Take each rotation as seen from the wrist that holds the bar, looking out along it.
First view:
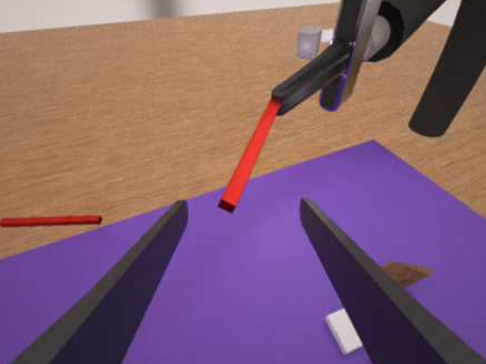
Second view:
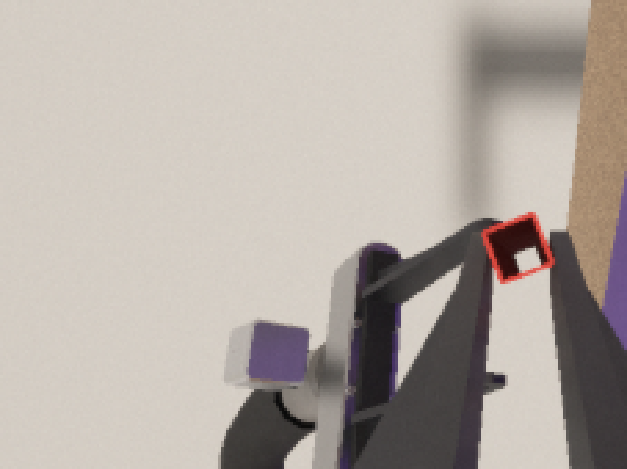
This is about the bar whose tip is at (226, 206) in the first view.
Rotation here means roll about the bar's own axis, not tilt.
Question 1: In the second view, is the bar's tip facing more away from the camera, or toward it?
away
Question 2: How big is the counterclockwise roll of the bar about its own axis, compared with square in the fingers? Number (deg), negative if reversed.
20.0
